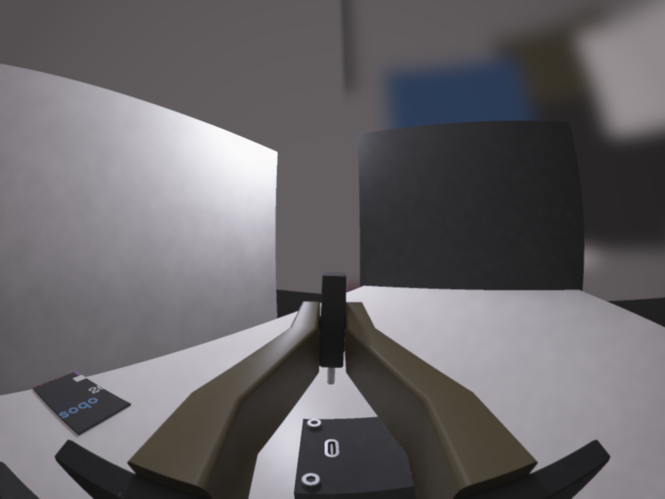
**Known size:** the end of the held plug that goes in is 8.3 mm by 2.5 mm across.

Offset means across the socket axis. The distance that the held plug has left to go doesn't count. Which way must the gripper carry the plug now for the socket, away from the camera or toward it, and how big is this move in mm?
Away from the camera, 2 mm.
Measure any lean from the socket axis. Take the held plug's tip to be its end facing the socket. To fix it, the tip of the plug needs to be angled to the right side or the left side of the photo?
It needs to be angled to the right side.
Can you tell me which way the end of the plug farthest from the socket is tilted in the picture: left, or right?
Right
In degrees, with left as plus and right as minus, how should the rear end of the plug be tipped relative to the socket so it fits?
+2°
